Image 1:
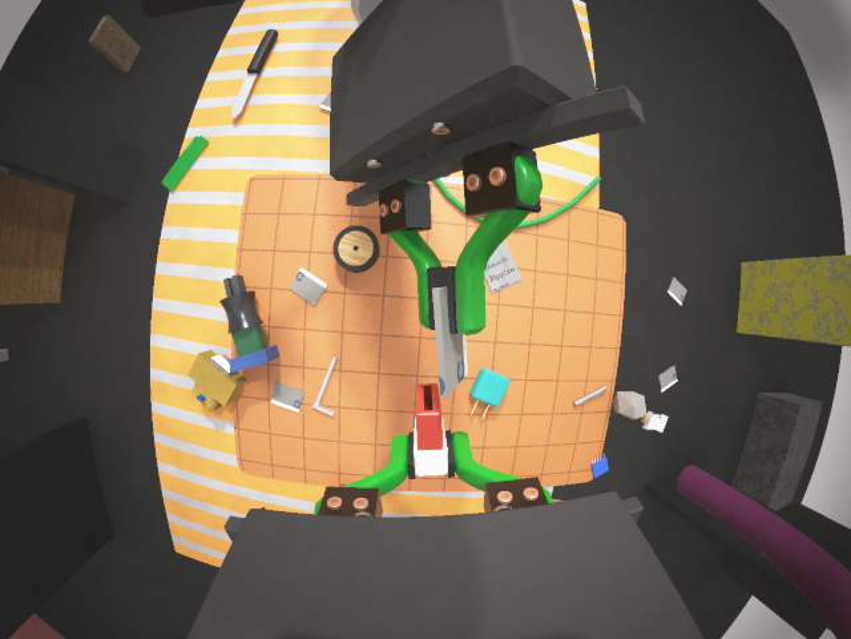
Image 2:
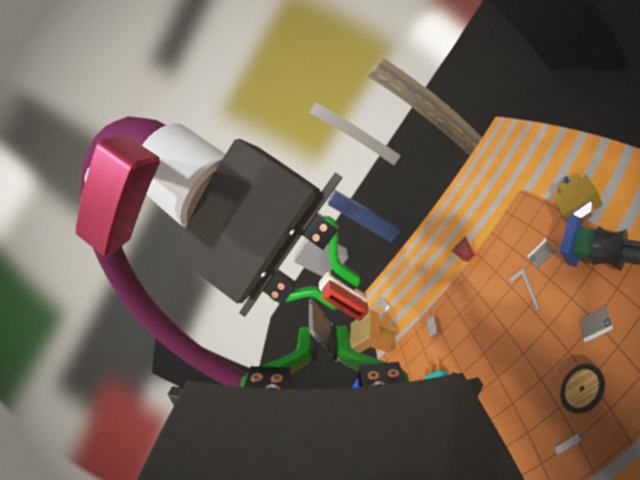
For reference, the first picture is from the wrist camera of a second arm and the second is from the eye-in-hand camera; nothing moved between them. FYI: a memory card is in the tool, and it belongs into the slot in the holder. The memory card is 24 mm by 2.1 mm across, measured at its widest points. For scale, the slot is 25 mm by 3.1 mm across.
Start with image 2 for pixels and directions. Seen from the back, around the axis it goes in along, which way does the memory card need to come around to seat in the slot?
Counterclockwise
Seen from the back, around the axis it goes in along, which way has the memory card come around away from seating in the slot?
Clockwise
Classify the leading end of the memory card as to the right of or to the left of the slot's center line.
left
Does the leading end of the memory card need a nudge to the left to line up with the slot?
no
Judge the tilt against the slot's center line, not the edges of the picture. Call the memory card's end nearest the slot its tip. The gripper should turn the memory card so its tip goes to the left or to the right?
So the tip goes to the right.
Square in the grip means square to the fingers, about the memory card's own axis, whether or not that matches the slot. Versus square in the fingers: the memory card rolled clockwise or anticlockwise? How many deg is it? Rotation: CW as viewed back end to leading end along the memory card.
anticlockwise, 31 degrees
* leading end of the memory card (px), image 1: (455, 385)
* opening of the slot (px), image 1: (427, 396)
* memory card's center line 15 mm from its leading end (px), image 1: (452, 339)
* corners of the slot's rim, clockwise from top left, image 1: (423, 385), (431, 385), (433, 410), (423, 410)
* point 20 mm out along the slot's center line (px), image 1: (425, 343)
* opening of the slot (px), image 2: (345, 305)
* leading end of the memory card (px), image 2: (321, 313)
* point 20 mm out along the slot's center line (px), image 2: (349, 323)
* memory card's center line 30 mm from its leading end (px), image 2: (324, 344)
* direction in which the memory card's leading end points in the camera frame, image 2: [-0.04, -0.26, 0.97]
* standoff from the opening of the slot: 8 mm
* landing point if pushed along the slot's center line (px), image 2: (321, 306)
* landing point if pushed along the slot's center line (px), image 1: (455, 408)
